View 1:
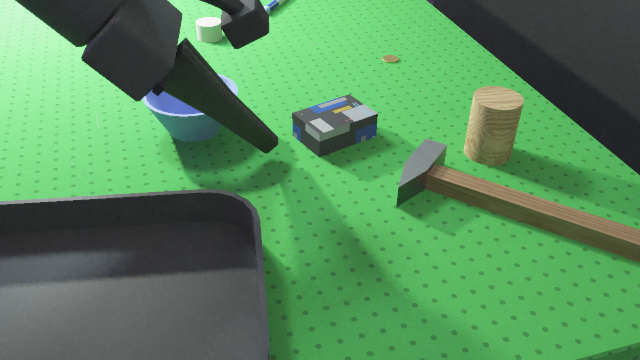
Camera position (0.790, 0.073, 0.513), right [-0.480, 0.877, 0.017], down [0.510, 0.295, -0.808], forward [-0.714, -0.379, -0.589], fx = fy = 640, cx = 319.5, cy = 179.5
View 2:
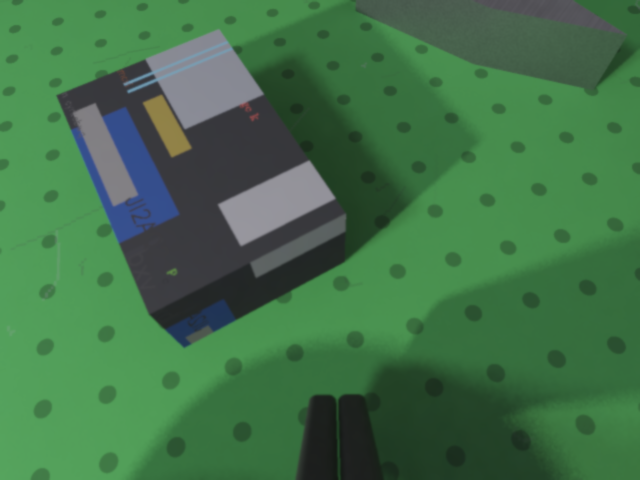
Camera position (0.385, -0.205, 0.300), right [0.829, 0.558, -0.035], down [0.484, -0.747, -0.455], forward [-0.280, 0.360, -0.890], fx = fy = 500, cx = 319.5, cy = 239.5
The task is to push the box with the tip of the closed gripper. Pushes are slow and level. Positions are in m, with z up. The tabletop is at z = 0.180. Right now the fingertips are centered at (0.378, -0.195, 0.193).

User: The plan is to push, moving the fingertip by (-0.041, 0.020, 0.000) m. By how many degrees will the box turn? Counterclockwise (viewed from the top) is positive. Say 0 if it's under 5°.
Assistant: 0
